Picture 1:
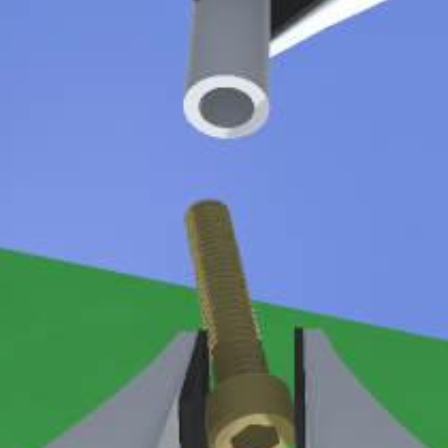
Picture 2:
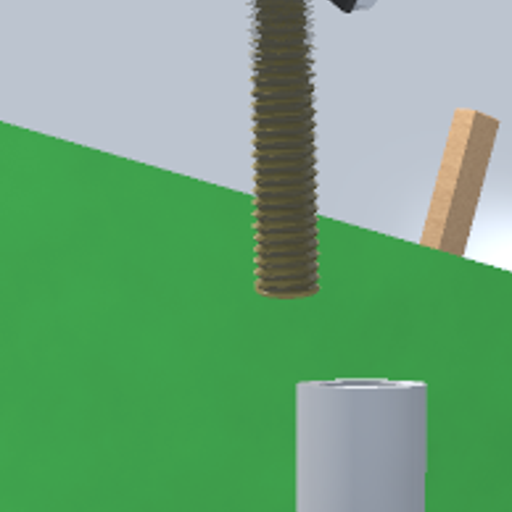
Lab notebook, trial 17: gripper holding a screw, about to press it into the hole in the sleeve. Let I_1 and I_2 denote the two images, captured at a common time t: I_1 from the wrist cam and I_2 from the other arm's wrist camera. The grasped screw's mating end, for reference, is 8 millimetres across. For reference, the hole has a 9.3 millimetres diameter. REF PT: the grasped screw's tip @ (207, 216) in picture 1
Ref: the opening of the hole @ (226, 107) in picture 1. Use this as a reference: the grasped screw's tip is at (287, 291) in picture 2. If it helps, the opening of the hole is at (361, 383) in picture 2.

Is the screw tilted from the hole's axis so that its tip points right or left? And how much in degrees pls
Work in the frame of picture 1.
left, 10°
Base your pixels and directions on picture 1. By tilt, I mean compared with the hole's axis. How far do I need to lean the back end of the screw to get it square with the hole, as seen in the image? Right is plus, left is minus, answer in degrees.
-10°
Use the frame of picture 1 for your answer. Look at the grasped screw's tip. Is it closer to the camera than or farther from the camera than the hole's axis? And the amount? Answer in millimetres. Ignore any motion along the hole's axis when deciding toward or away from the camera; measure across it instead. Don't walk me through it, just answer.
farther, 15.8 mm
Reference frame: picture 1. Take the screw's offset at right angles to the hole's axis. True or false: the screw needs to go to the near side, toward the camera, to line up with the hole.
True
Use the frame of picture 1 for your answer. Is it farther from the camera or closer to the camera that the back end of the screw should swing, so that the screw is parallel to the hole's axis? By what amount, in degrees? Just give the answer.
farther, 11°
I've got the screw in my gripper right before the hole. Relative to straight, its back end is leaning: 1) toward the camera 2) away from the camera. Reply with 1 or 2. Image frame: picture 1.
1
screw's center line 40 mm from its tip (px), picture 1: (245, 394)
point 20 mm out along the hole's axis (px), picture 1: (222, 197)
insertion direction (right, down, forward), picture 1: [-0.03, -0.74, 0.67]
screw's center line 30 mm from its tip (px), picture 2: (281, 31)
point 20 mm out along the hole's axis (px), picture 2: (361, 201)
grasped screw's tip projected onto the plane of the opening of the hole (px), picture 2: (288, 376)
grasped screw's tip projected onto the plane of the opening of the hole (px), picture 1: (210, 172)
